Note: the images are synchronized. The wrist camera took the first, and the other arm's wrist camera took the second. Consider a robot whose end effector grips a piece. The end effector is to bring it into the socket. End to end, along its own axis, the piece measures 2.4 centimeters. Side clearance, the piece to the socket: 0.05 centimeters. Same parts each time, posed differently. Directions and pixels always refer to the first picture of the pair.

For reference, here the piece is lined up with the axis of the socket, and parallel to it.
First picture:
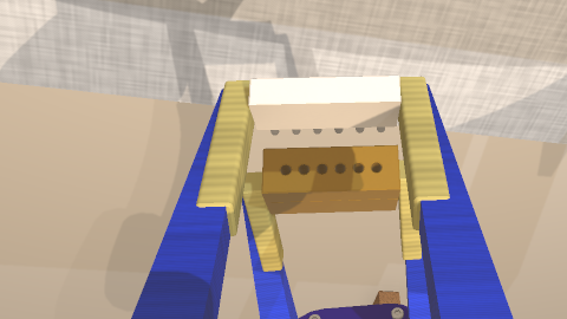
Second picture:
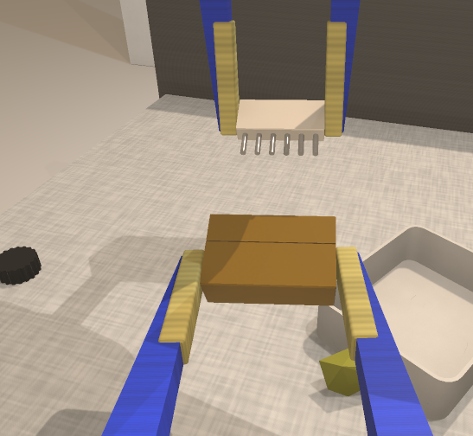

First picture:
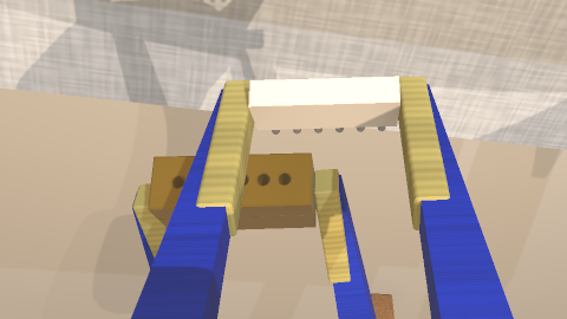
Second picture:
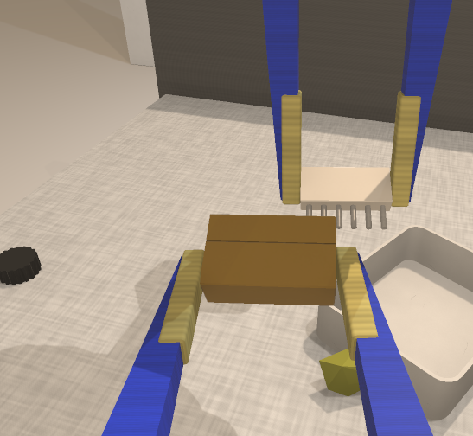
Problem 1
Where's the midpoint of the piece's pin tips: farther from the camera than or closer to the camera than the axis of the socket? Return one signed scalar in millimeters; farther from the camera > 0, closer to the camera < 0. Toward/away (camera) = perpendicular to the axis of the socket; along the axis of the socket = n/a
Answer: 3.1

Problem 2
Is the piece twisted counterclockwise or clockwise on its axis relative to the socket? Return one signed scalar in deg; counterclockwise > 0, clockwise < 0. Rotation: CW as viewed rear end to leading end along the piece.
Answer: 0

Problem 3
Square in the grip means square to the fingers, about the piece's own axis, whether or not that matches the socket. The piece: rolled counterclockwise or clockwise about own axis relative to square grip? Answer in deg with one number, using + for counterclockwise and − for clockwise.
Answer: 0

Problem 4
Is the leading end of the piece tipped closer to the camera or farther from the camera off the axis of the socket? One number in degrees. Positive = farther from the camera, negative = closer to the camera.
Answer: 1
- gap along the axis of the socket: 6.2 mm
